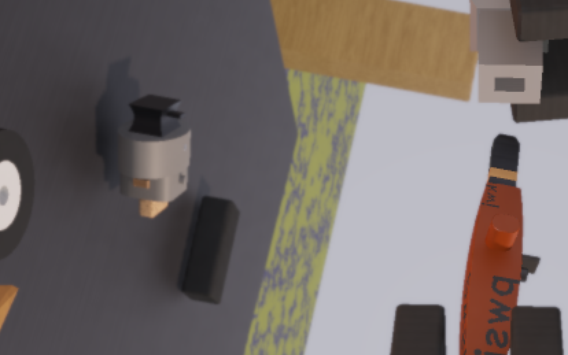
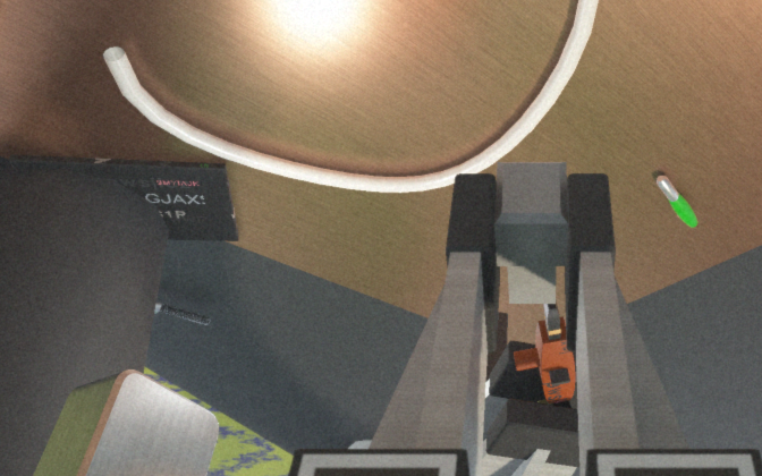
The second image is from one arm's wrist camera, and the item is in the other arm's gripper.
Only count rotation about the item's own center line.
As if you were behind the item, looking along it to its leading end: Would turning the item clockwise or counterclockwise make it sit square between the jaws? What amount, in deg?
Counterclockwise, 10.4°
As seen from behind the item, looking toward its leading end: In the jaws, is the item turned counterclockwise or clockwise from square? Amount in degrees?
Clockwise, 10.4°
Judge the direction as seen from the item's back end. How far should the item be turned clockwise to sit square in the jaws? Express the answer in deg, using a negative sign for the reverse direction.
-10.4
